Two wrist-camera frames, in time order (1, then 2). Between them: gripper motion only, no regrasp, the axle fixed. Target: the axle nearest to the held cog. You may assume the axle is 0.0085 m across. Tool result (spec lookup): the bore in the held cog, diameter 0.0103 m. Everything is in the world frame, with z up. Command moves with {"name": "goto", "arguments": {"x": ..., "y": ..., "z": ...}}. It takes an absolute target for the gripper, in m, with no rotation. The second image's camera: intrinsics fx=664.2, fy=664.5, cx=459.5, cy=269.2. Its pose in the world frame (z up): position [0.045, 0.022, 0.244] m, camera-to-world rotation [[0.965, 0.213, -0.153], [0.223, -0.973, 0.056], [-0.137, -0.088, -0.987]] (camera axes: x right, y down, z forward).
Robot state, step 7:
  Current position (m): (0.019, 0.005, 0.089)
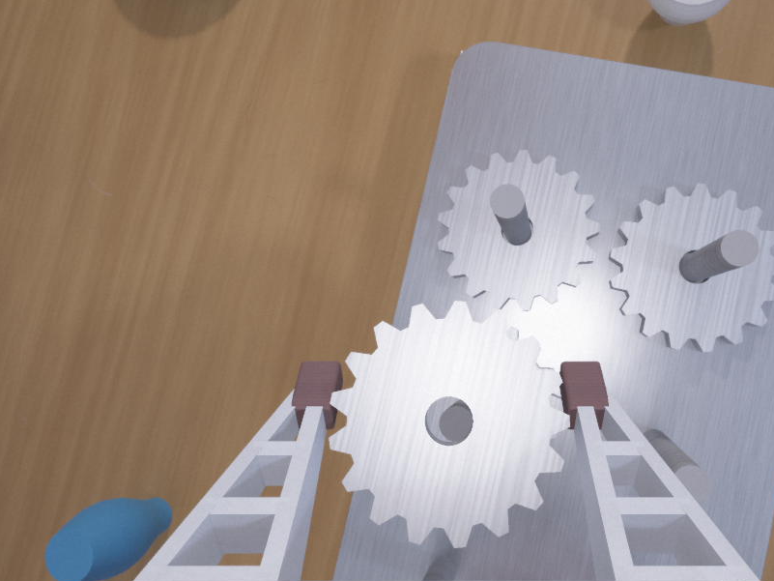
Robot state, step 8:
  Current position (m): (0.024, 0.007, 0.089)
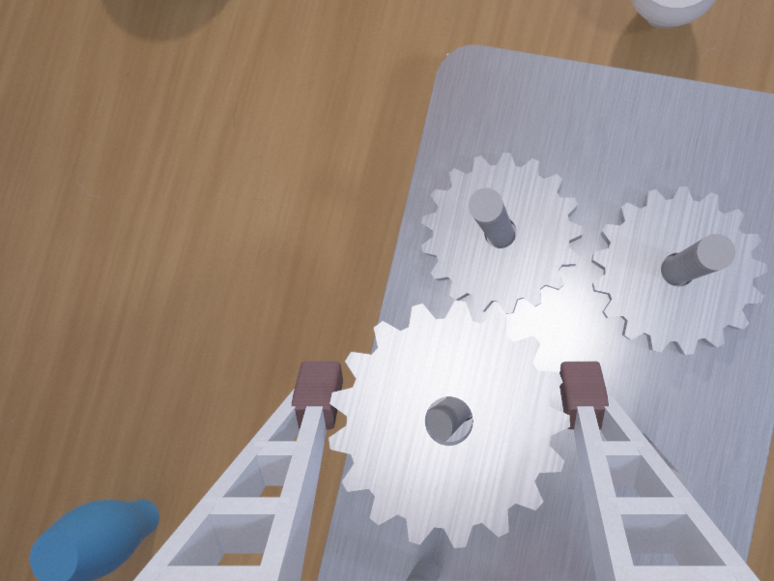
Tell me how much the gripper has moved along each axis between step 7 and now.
(0.005, 0.002, 0.000)

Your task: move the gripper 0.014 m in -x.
{"name": "goto", "arguments": {"x": 0.010, "y": 0.007, "z": 0.089}}
